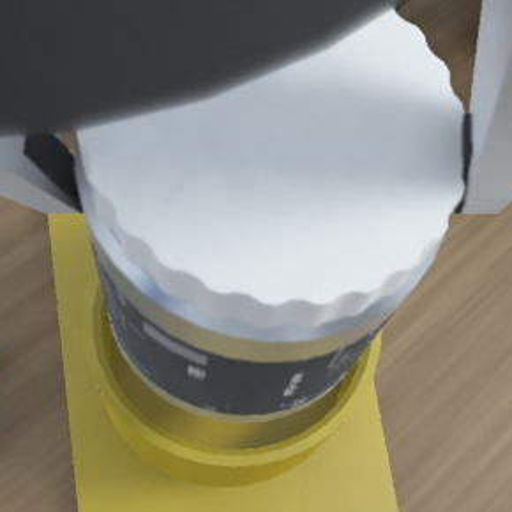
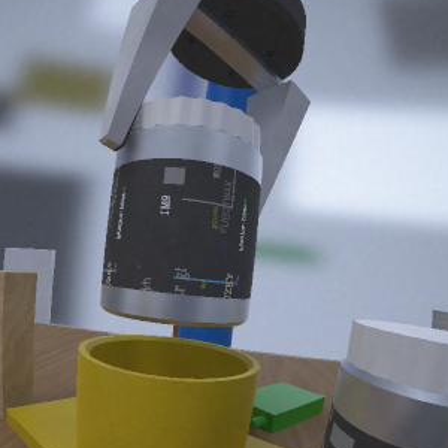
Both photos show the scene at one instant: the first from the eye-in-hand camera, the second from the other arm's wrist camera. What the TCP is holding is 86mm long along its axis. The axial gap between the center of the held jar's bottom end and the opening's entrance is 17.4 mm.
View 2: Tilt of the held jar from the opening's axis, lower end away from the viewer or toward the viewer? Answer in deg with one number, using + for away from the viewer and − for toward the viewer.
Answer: 1

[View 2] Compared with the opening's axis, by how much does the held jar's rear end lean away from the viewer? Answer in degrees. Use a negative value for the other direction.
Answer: -1
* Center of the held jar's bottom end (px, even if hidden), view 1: (242, 298)
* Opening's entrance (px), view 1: (238, 318)
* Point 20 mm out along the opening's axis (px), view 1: (243, 294)
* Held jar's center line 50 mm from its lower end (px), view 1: (262, 215)
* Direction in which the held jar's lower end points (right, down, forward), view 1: [-0.26, 0.27, 0.93]
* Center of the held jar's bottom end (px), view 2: (173, 314)
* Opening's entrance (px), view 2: (169, 352)
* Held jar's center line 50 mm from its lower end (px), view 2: (185, 202)
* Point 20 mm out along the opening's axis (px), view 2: (174, 308)
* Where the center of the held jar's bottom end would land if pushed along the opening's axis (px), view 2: (169, 352)
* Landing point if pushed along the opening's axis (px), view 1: (238, 319)

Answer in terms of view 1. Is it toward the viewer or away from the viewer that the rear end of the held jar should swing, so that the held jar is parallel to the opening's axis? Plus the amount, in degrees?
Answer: 0°

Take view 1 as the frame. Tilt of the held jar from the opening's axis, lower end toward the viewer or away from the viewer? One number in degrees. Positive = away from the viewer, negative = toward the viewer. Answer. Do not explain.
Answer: 0
